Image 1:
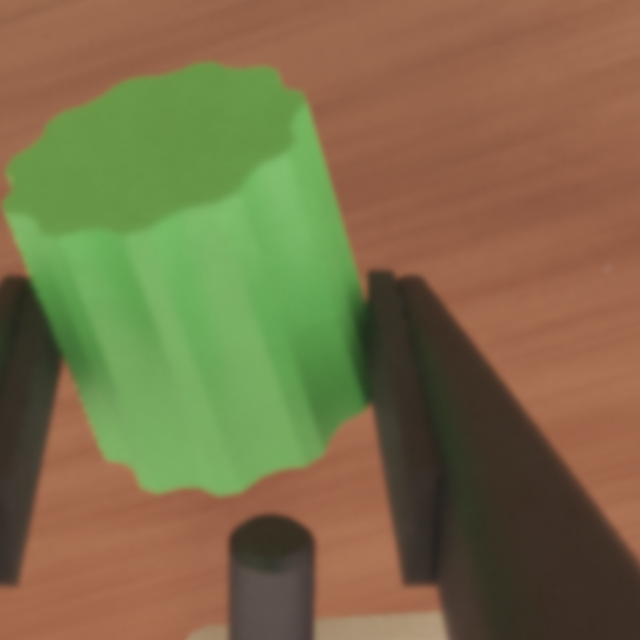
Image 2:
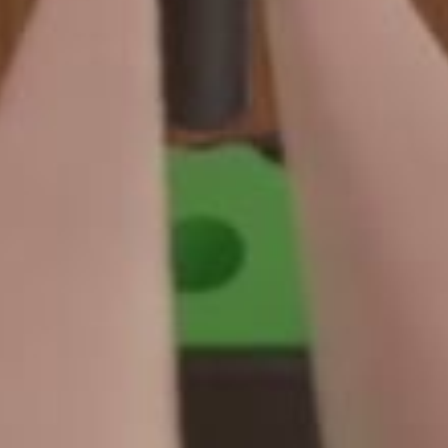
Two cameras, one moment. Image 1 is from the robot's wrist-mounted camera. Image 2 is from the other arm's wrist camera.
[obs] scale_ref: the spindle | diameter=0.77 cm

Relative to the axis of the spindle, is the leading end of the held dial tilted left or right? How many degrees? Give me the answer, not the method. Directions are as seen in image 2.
left, 6°
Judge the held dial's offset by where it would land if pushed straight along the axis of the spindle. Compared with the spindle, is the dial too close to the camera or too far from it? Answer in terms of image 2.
Too far
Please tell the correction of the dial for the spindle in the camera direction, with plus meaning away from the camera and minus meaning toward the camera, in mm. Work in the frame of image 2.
-3.0 mm
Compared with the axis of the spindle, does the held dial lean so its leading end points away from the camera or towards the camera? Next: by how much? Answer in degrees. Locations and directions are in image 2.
towards, 16°
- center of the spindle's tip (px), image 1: x=272, y=535
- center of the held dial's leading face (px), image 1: x=237, y=386
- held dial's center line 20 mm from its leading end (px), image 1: x=167, y=185
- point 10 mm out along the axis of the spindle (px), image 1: x=273, y=433
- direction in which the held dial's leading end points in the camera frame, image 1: [0.27, 0.88, 0.39]
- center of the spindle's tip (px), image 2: x=198, y=111
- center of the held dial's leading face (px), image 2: x=195, y=254
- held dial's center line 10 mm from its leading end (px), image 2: x=207, y=335
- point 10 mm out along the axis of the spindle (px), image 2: x=196, y=225
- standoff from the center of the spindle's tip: 14.4 mm
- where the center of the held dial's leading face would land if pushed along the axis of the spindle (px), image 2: x=198, y=92
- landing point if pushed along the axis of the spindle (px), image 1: x=237, y=536
